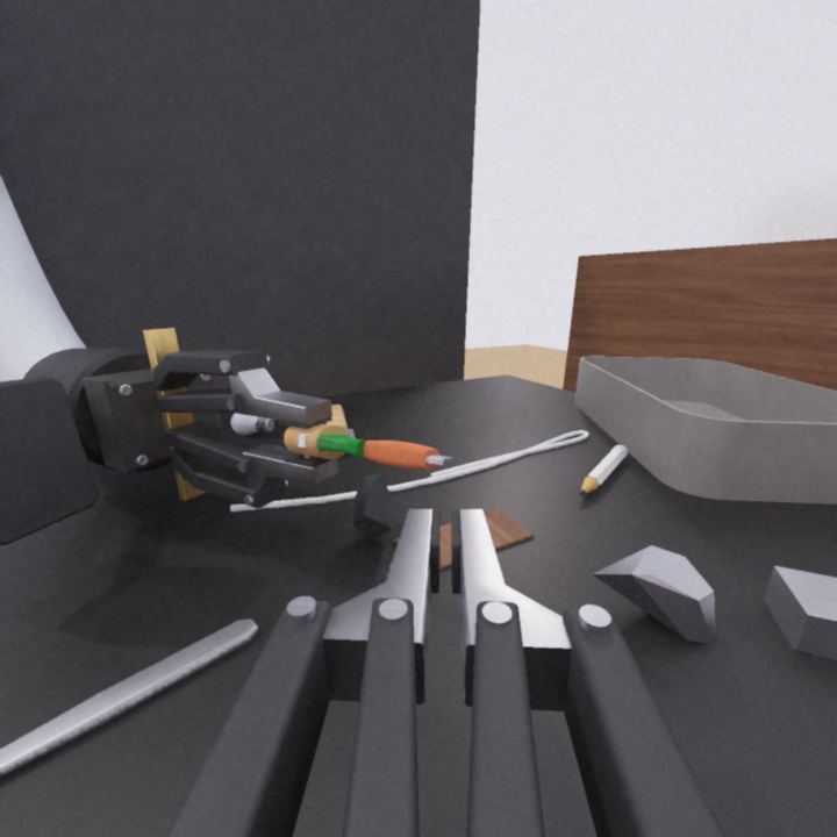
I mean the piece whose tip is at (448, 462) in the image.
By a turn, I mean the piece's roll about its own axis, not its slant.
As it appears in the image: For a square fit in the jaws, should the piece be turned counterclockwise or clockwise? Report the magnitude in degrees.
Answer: Counterclockwise, 17°

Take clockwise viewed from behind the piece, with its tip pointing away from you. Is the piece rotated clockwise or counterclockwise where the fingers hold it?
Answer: Counterclockwise
